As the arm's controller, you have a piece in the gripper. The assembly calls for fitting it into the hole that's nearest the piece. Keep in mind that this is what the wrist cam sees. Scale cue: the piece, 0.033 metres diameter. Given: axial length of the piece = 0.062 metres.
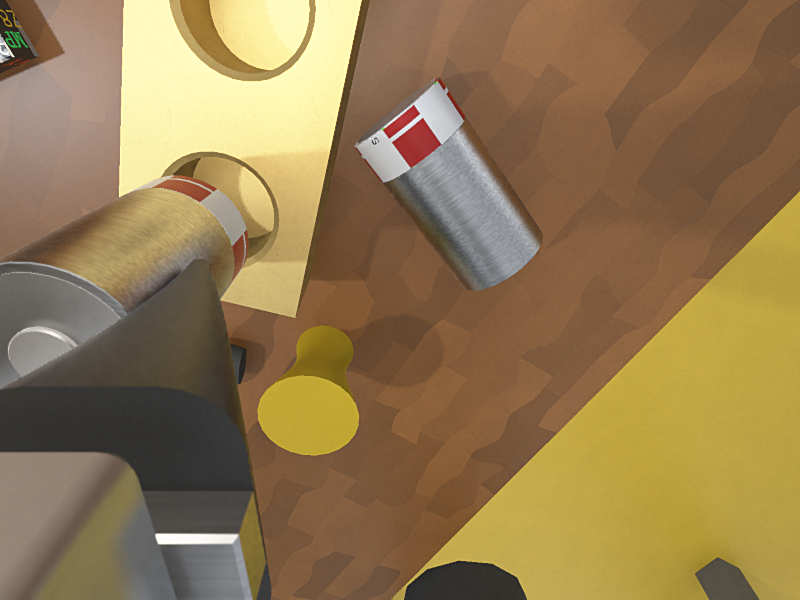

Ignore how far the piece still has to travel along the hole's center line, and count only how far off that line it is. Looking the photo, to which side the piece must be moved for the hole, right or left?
Right
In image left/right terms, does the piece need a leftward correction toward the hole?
No
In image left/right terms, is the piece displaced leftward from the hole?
Yes
